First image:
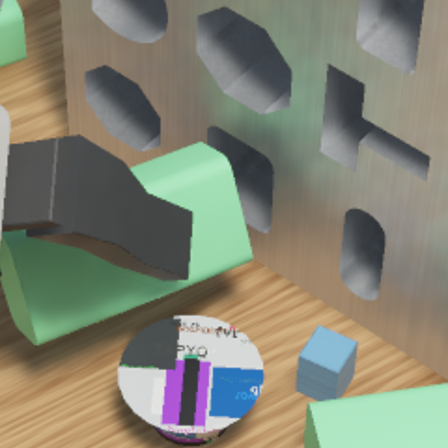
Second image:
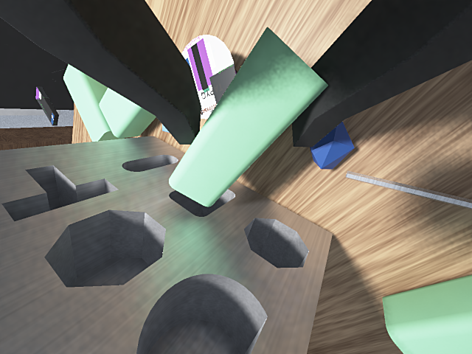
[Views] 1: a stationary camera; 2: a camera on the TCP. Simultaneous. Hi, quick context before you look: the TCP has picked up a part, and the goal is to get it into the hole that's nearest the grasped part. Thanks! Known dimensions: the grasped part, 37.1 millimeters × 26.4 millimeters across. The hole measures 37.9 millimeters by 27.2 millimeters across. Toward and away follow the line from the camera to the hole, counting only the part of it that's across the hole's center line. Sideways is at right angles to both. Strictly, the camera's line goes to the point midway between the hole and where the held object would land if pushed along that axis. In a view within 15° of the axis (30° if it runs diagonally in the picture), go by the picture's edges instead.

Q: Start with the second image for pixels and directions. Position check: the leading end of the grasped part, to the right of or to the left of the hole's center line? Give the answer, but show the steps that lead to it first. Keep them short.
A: Tip at [199, 175], hole at [204, 194]
Gap along the axis ≈ 12.7 mm
Pushed straight in, it lands at [195, 193]
Its miss has a component of 9.5 px to the left
Scale that way ≈ 1.65 px/mm
Offset = 9.5 / 1.65 = 5.8 mm
So: Left
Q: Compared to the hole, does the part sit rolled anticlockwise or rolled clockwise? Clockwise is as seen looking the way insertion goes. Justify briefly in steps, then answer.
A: Across its tip, its midline runs from [178, 163] to [217, 187]
Matched to the hole, that would run from [185, 159] to [212, 193]
So it's rolled about 31° anticlockwise
So: Anticlockwise
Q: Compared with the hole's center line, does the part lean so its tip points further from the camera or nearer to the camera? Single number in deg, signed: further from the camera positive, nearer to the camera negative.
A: 14
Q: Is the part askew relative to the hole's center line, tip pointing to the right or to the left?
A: Left
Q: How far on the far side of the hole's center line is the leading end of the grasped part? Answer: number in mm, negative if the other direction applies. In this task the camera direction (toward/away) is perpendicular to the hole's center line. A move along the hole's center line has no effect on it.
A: -0.7
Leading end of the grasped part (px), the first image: [225, 201]
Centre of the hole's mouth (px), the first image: [239, 180]
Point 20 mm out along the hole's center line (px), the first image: [200, 216]
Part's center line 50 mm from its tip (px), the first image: [82, 256]
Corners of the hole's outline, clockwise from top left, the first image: [207, 120], [274, 160], [270, 238], [206, 198]
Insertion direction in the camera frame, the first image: [0.62, -0.63, 0.48]
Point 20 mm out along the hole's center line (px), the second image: [211, 166]
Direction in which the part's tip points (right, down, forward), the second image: [-0.58, 0.61, 0.55]
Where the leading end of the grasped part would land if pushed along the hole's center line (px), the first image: [250, 178]
